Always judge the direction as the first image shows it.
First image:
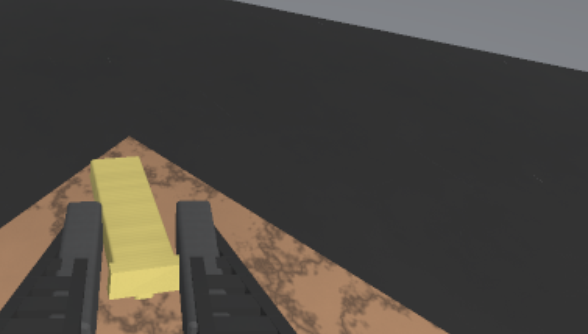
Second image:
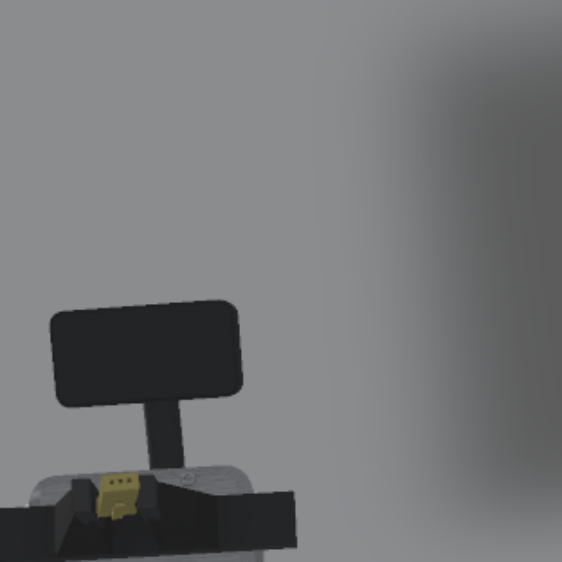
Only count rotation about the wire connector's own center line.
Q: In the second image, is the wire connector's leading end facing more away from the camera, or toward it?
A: toward

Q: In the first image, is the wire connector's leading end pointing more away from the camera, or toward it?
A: away
